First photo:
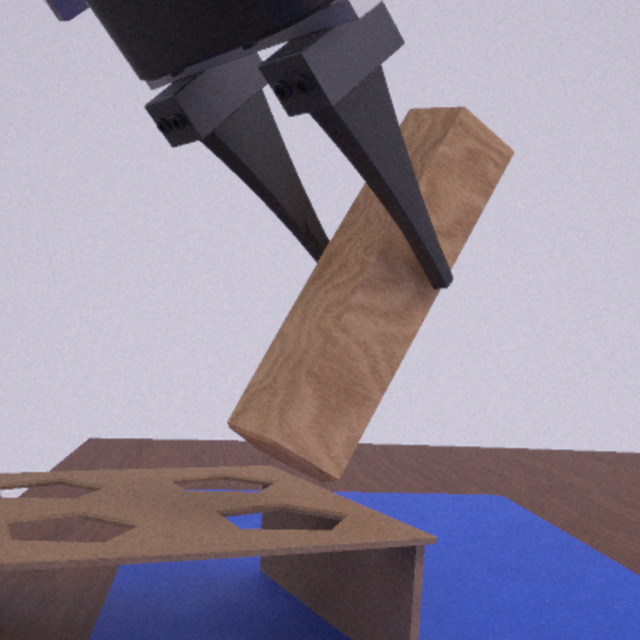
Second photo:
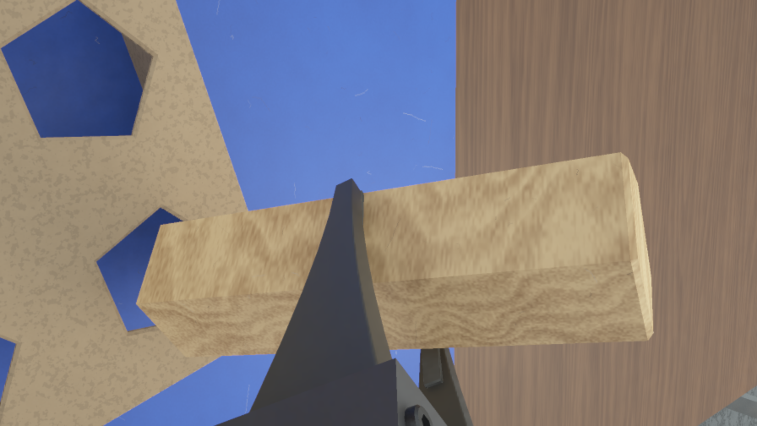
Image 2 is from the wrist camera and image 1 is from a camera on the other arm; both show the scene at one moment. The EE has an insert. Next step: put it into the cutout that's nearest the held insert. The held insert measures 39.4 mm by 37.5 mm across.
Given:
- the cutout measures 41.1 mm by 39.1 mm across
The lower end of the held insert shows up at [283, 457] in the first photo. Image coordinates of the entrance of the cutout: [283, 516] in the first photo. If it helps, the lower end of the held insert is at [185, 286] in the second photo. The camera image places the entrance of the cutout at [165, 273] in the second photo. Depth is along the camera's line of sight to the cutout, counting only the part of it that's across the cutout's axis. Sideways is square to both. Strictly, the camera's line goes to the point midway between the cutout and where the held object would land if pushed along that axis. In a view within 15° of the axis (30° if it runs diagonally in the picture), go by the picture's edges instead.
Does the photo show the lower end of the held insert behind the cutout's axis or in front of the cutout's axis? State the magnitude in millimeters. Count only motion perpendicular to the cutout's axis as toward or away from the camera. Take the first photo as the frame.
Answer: 0 mm
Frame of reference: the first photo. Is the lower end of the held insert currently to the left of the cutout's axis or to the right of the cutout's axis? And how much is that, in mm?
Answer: Left, 1 mm
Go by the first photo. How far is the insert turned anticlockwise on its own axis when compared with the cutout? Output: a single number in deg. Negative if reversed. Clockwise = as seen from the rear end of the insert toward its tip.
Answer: 19
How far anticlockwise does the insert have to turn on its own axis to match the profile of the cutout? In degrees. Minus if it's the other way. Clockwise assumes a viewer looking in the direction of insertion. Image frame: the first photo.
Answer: -19
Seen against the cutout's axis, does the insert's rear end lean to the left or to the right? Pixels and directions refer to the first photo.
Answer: Right
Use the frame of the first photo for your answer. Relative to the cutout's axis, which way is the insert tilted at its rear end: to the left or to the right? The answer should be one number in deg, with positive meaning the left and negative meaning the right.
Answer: -26
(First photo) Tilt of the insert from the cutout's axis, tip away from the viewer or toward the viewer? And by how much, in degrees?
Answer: Toward, 14°
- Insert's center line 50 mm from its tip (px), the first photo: [358, 321]
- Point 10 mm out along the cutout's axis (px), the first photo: [284, 485]
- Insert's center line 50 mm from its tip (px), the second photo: [328, 272]
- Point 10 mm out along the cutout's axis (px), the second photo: [176, 279]
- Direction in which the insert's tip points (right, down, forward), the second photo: [-0.89, 0.12, 0.43]
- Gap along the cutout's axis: 19 mm
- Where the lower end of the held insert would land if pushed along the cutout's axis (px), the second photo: [163, 274]
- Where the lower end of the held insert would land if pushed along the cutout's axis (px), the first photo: [281, 516]
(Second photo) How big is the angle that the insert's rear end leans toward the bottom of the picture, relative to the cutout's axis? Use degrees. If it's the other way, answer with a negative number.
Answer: -26
